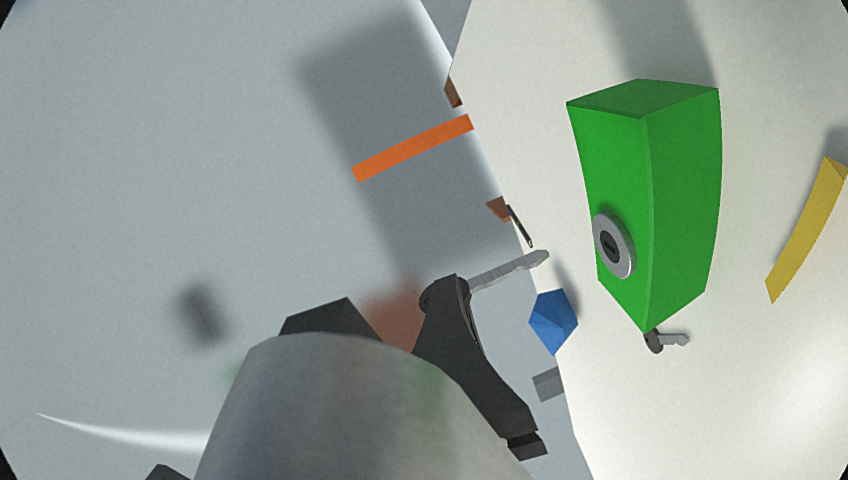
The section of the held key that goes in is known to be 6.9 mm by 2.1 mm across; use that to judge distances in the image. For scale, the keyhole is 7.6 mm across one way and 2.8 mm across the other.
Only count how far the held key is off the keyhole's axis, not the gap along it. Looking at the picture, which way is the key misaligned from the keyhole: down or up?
Up

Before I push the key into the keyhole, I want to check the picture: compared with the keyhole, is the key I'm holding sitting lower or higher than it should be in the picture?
higher

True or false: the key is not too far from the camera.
False

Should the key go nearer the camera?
Yes
